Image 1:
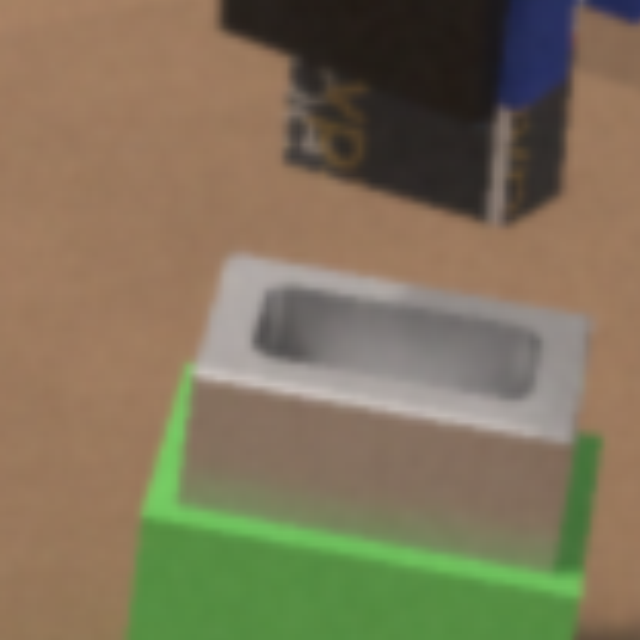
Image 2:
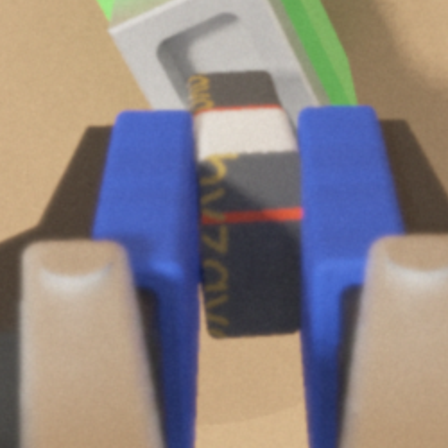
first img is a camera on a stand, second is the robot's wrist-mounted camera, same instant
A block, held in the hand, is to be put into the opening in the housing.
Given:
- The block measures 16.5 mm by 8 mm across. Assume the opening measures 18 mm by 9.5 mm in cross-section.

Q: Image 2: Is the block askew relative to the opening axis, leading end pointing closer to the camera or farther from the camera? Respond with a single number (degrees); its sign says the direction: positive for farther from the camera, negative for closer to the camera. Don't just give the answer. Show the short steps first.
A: Leading end at [231, 154]
20 mm back along its center line: [252, 245]
If it were straight, that would be at [233, 268]
The difference has a component of 22.1 px closer to the camera
At about 10.53 px/mm, that's 22.1 / 10.53 = 2.1 mm
Its tail end leans asin(2.1 / 20) = 6° that way, so its leading end points farther from the camera
=> +6
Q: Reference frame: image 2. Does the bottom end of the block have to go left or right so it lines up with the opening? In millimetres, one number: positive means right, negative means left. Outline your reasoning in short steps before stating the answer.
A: Leading end at [231, 154], opening at [230, 99]
Gap along the axis ≈ 12.2 mm
Pushed straight in, it lands at [230, 99]
Its miss has a component of 0.1 px left
Scale that way ≈ 9.75 px/mm
Offset = 0.1 / 9.75 = 0.0 mm
=> 0.0
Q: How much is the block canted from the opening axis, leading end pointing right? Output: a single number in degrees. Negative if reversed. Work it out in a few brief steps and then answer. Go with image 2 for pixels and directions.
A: Leading end at [231, 154]
20 mm back along its center line: [252, 245]
If it were straight, that would be at [233, 268]
The difference has a component of 19.1 px right
At about 12.42 px/mm, that's 19.1 / 12.42 = 1.5 mm
Its tail end leans asin(1.5 / 20) = 4° that way, so its leading end points left
=> -4
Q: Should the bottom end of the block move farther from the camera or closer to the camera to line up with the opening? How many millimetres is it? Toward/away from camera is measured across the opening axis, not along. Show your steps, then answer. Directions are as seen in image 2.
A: Image 2: leading end at [231, 154], opening at [230, 99]
Image 1: leading end at [421, 176], opening at [397, 341]
Let g be the gap along the axis, d the offset away from image 2's camera, and s the offset to the right in image 2
s ≈ 0.0 mm
In image 2 it looks 5.2 mm out along the axis: 0.43 g + 0.91 d = 5.2
In image 1 it looks 10.5 mm out along the axis: 0.86 g - 0.23 d + 0.46 s = 10.5
Solving: g = 12.2 mm, d = 0.0 mm
=> 0.0 mm
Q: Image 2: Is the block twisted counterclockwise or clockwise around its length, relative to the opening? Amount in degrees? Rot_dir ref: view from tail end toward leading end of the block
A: Clockwise, 24°
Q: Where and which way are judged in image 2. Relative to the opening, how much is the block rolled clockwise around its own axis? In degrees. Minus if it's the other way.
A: +24
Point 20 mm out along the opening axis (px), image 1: [438, 68]
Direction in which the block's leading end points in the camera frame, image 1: [-0.04, 0.94, 0.34]
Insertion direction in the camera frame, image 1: [-0.07, 0.89, 0.46]
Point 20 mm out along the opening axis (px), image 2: [232, 195]
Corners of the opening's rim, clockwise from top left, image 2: [149, 45], [234, 6], [308, 151], [227, 186]
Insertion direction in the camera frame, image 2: [0.02, -0.48, 0.88]
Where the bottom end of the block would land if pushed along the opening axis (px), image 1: [396, 341]
